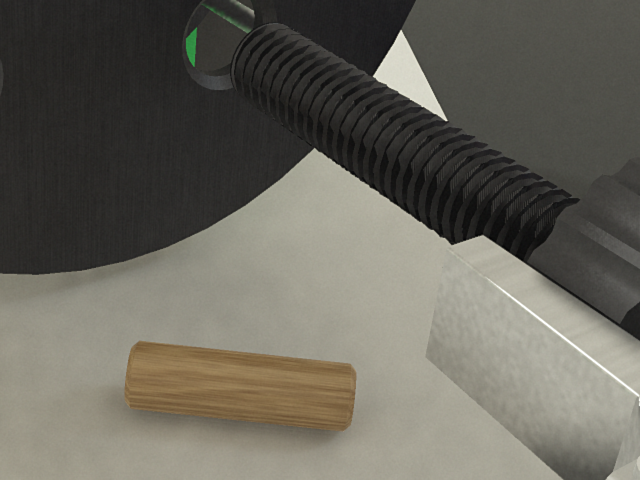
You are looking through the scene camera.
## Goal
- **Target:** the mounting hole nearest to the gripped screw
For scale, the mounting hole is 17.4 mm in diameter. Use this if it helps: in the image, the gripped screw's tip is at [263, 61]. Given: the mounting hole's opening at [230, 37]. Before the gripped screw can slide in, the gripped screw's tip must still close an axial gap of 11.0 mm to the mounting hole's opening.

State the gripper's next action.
It's lined up and straight, so slide it straight in.
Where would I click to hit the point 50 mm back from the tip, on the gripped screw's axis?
[446, 179]
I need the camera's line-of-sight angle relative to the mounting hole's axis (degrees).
40.5°
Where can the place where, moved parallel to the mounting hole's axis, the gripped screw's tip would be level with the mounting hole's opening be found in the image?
[230, 40]
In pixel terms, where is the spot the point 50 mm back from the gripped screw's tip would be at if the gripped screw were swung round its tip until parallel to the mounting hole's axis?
[447, 180]
